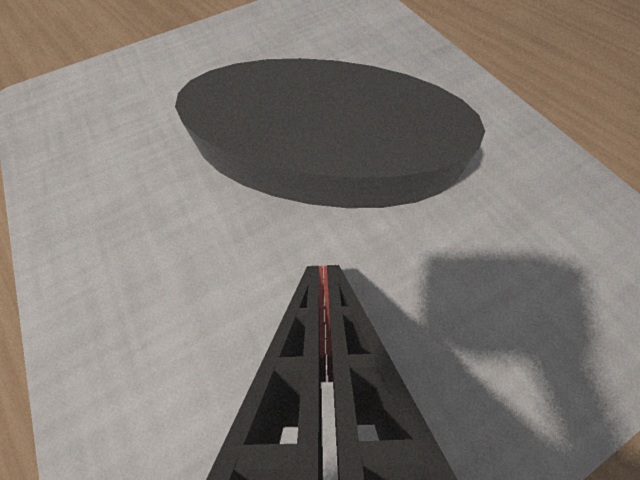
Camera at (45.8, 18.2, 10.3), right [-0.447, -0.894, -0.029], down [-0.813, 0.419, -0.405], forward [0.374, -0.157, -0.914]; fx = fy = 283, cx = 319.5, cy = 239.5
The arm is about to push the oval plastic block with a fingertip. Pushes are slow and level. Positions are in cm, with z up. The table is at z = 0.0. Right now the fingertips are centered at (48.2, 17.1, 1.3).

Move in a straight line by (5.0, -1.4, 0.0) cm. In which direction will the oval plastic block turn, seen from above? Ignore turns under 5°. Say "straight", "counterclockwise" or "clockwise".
clockwise

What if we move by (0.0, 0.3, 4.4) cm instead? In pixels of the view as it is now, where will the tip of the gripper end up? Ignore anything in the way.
(304, 215)

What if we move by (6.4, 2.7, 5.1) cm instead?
(93, 27)

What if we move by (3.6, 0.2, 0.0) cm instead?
(276, 195)
